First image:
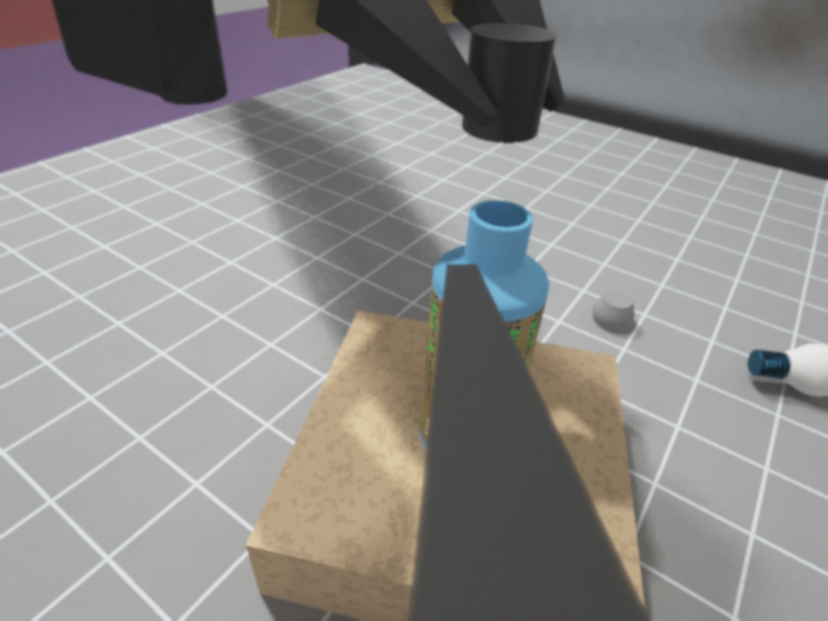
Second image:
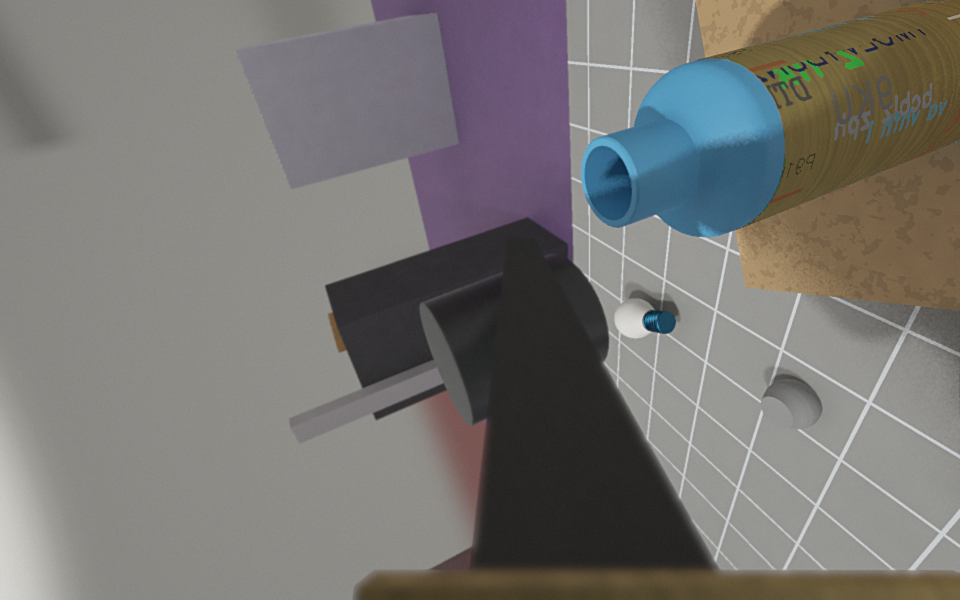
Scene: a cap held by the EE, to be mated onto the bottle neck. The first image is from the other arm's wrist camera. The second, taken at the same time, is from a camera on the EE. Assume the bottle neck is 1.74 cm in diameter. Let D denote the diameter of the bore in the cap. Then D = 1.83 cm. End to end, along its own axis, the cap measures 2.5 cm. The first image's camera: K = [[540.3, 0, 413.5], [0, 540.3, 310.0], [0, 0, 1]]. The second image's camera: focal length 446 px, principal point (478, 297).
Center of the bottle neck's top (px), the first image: (501, 214)
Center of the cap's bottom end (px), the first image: (499, 129)
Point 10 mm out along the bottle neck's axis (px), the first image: (507, 179)
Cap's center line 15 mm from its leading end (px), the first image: (507, 73)
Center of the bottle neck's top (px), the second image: (606, 184)
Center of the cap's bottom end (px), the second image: (572, 310)
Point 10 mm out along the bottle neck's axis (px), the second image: (561, 198)
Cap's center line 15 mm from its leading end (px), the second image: (497, 341)
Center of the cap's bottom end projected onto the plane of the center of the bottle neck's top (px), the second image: (643, 280)
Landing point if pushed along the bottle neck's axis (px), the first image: (491, 182)

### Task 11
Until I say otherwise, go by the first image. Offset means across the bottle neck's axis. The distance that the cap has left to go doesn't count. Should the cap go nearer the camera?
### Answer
Yes

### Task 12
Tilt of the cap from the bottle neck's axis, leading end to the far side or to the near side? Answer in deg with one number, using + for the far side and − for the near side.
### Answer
-1

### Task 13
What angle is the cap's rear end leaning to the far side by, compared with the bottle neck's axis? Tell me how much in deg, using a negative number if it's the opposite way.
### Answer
1

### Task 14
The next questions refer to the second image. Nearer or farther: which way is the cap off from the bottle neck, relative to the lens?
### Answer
Nearer
